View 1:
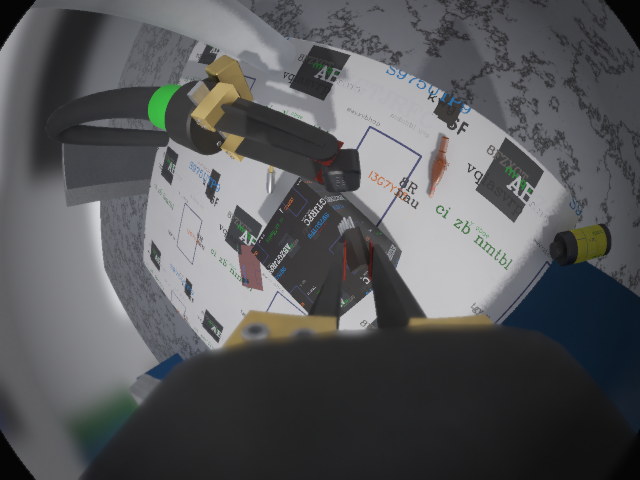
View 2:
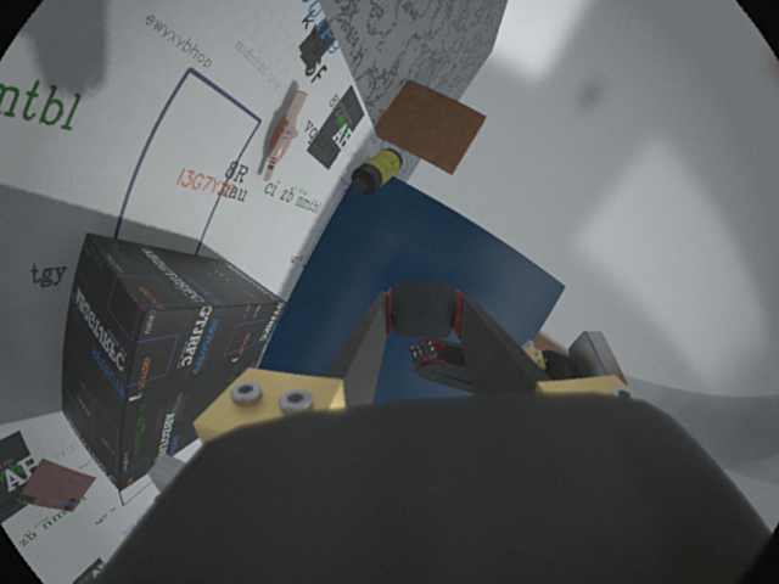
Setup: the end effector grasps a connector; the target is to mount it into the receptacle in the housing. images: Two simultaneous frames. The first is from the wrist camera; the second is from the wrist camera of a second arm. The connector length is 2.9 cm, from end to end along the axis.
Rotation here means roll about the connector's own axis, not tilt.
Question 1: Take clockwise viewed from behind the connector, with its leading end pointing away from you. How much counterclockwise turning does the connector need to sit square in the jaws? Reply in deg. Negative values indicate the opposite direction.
20
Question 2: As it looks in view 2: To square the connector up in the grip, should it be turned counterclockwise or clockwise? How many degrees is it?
20 degrees clockwise
